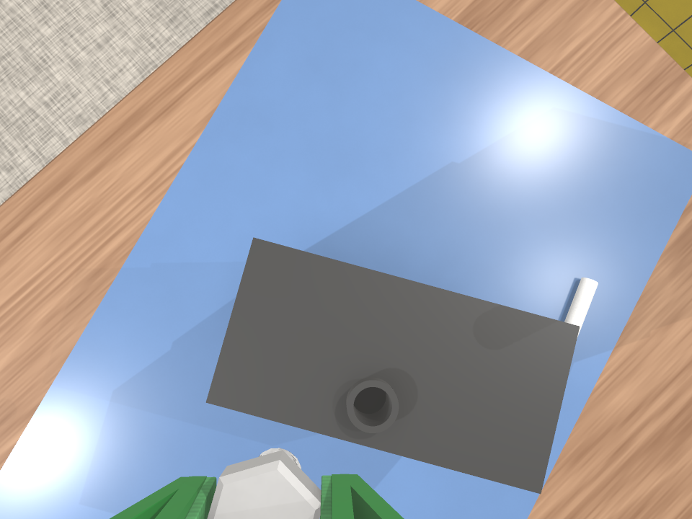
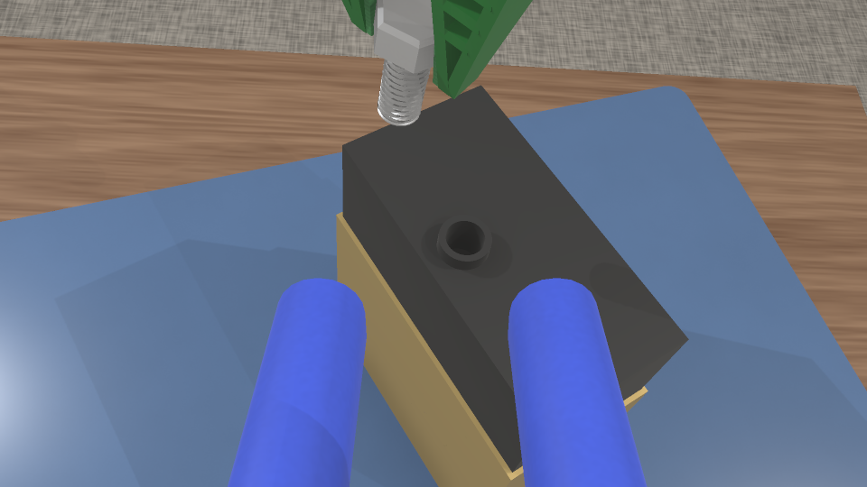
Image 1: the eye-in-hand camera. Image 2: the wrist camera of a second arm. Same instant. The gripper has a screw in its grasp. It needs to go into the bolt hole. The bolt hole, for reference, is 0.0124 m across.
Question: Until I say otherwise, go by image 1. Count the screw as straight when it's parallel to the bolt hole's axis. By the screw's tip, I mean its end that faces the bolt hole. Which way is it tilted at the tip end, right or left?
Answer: left
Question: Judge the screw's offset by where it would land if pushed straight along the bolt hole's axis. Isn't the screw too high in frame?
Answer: No
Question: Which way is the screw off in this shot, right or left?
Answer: It's off to the left.
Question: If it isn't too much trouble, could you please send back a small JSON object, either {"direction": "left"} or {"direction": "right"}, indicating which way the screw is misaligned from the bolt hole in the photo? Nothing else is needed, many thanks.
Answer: {"direction": "left"}
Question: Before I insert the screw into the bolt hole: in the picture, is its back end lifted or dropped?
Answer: Lifted
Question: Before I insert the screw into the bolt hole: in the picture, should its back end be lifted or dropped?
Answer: Dropped
